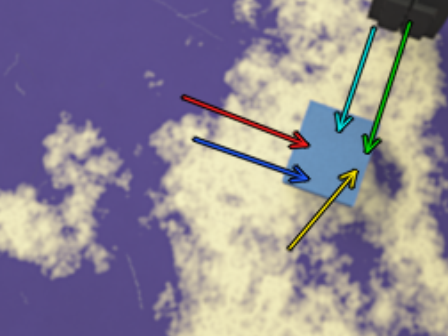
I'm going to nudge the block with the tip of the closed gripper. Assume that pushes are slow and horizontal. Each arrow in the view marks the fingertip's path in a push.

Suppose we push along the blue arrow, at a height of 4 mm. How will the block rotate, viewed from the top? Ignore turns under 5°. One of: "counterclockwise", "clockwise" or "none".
counterclockwise
